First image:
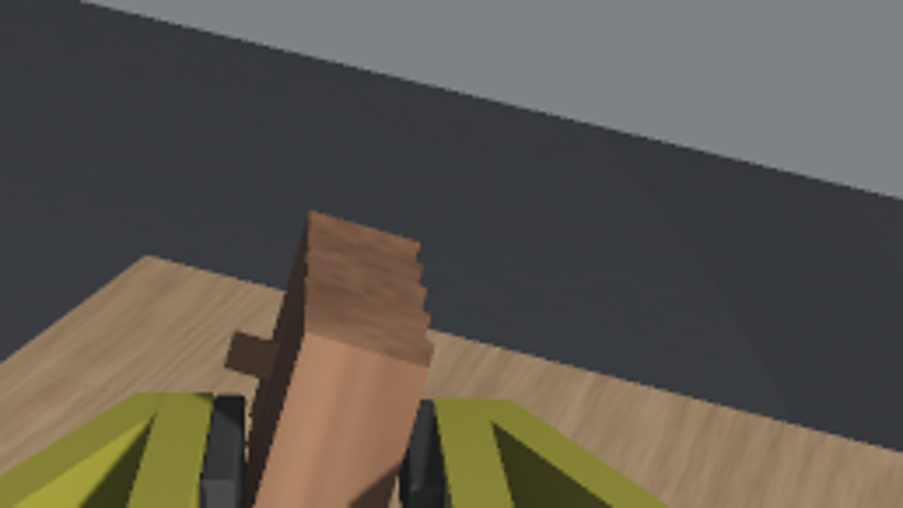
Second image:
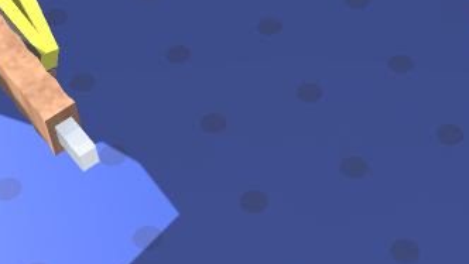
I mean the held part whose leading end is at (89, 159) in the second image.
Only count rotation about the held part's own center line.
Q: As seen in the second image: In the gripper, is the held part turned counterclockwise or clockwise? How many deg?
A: 15° counterclockwise
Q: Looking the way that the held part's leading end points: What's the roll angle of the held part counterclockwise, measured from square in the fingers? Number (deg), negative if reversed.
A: -15
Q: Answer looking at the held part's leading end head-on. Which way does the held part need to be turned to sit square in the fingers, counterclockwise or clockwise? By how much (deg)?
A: 15° clockwise
